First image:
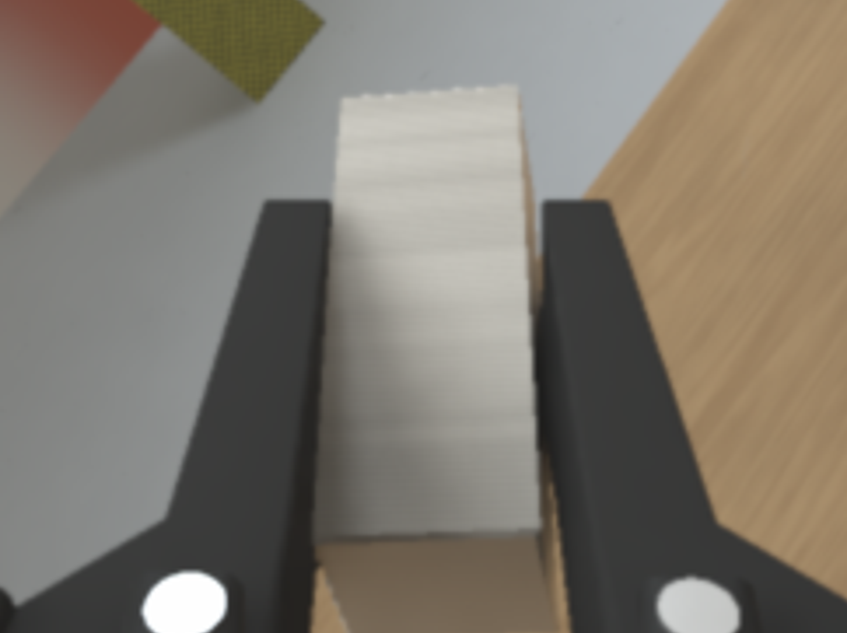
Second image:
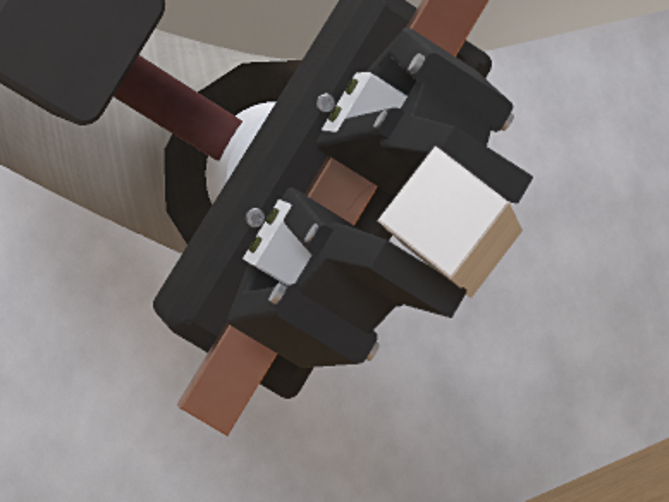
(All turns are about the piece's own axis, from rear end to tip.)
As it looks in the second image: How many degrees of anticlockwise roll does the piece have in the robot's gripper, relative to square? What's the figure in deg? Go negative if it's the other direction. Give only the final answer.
-7.4
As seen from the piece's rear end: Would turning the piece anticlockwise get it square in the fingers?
no
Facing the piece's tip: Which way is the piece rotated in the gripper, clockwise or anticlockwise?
clockwise
